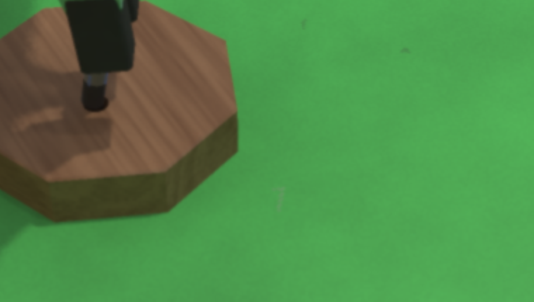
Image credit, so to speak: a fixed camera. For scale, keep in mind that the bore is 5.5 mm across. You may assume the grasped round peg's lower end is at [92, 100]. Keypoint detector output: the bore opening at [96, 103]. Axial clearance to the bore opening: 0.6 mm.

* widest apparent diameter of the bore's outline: 26 px
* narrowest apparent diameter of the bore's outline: 17 px
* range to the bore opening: 30.3 cm
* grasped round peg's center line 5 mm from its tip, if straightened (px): [90, 82]
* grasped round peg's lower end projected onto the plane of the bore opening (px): [92, 102]
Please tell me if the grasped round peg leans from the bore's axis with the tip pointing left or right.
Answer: left
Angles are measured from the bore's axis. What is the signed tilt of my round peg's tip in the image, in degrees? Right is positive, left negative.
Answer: -10°
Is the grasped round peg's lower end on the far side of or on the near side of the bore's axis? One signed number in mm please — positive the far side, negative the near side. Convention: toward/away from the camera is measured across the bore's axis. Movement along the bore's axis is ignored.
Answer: 0.4
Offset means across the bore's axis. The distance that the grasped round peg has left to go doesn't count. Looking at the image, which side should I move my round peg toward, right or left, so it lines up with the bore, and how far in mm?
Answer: Right, 0.7 mm
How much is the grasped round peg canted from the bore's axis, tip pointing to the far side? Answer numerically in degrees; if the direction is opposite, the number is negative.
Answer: 3
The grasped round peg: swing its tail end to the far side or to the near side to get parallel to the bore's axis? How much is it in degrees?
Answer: 3 degrees to the far side
